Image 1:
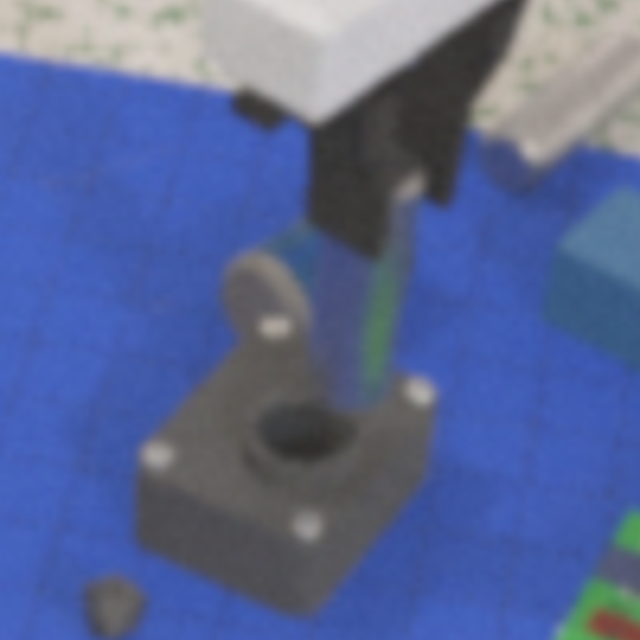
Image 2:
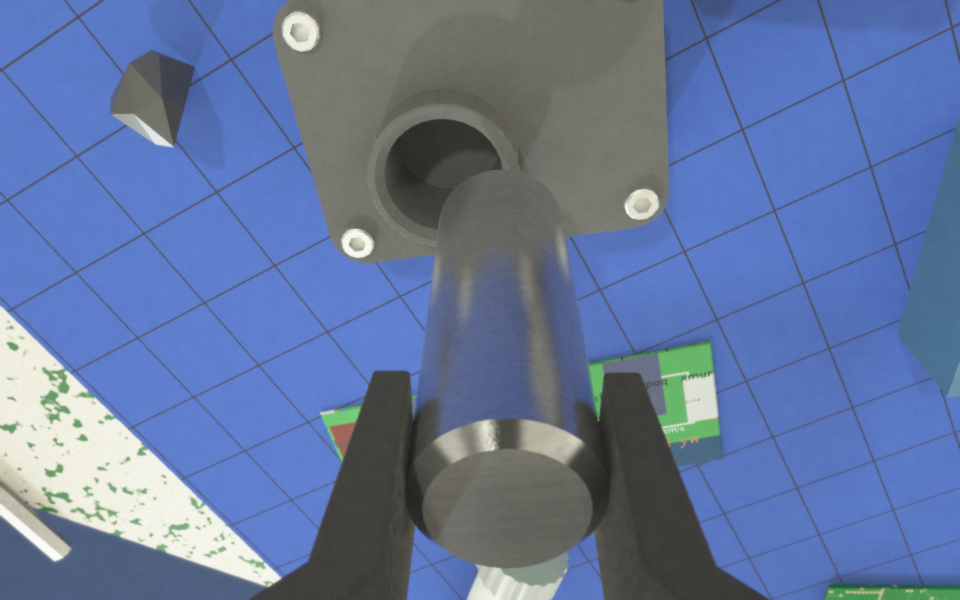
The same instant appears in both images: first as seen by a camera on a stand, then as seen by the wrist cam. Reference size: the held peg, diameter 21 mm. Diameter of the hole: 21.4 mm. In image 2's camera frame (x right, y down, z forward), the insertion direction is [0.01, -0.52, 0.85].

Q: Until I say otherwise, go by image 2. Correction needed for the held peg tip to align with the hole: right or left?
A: Left

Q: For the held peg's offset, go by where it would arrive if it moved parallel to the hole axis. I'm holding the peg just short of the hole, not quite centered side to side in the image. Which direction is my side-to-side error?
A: Rightward.

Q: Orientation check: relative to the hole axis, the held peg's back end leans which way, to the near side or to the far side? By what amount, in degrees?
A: Far side, 1 degree

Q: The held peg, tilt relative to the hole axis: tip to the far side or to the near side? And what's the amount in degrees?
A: Near side, 1 degree

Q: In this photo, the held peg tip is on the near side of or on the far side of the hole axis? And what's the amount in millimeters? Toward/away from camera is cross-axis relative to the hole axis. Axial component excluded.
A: Far side, 3.4 mm

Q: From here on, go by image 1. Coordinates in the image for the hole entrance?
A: (302, 427)

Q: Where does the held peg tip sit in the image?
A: (346, 386)

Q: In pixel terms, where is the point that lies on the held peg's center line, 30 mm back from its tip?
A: (360, 287)

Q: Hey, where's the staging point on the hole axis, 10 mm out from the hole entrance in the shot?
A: (306, 395)

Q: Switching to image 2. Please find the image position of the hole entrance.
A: (443, 180)

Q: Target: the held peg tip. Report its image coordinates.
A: (500, 222)

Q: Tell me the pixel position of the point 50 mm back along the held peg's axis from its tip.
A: (505, 415)

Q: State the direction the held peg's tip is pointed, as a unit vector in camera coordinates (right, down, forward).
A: [0.01, -0.53, 0.85]

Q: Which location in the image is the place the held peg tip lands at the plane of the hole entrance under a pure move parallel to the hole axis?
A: (500, 201)

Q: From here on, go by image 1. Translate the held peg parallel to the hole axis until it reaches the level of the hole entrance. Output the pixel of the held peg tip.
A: (342, 414)
